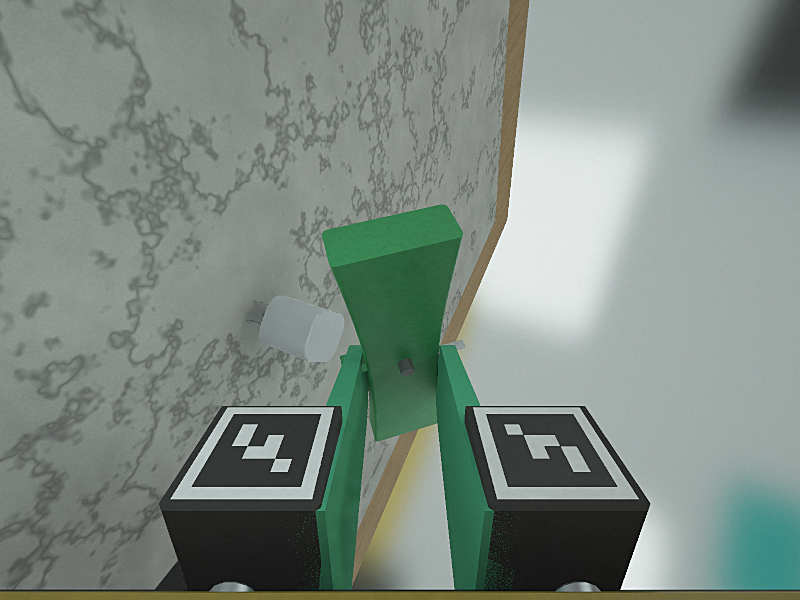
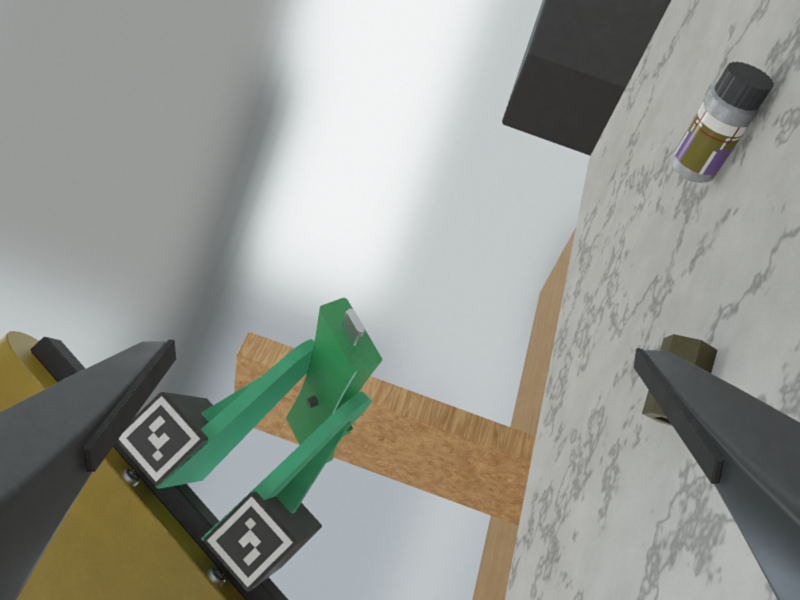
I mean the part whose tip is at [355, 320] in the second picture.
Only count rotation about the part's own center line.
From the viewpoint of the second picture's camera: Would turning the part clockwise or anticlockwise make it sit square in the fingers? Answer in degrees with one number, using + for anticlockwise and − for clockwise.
16
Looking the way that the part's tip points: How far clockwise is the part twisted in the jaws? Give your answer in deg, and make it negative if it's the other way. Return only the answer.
-16
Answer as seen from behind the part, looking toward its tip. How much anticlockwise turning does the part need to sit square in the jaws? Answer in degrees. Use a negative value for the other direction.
-16
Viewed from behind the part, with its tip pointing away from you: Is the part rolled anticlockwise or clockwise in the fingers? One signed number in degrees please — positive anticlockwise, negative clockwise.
16
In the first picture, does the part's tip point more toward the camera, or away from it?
away
